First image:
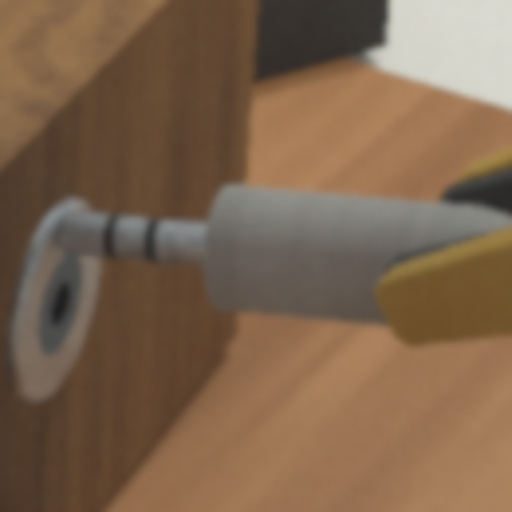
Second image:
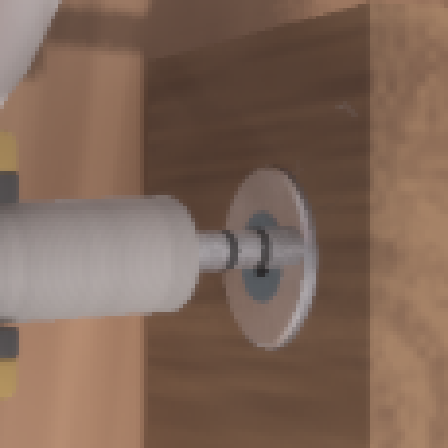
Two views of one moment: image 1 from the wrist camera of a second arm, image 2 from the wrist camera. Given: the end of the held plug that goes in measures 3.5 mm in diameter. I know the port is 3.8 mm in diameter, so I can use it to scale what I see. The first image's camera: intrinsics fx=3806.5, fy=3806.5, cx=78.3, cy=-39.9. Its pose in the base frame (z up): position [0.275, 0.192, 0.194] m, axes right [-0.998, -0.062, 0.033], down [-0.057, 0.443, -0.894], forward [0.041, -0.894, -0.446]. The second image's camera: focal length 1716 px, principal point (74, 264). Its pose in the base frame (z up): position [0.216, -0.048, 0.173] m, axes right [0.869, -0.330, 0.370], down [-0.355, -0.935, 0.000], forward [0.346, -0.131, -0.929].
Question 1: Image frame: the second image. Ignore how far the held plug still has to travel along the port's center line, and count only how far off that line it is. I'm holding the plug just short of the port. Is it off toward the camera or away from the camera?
It's off toward the camera.

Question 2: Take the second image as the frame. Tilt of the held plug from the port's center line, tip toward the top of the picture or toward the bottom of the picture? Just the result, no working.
Up

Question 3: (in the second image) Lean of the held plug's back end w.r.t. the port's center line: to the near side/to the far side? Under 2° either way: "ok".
Near side

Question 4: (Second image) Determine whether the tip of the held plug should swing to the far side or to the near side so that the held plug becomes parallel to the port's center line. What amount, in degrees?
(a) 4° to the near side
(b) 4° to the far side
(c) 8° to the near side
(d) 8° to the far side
c

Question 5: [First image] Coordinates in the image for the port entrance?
(60, 303)

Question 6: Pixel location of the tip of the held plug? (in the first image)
(61, 232)

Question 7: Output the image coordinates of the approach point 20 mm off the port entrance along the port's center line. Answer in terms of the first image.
(287, 364)

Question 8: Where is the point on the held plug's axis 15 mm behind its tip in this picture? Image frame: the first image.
(236, 248)

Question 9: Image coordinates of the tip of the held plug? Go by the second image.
(297, 245)

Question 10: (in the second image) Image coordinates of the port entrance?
(261, 257)

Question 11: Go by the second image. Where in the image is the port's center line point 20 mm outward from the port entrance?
(63, 256)

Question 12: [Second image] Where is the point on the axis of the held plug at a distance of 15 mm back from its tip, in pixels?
(156, 253)

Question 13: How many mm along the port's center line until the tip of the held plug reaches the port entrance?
0.3 mm

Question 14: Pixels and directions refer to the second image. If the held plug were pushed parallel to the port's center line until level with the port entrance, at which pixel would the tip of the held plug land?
(300, 245)

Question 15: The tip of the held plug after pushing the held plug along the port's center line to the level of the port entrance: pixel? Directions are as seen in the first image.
(58, 231)
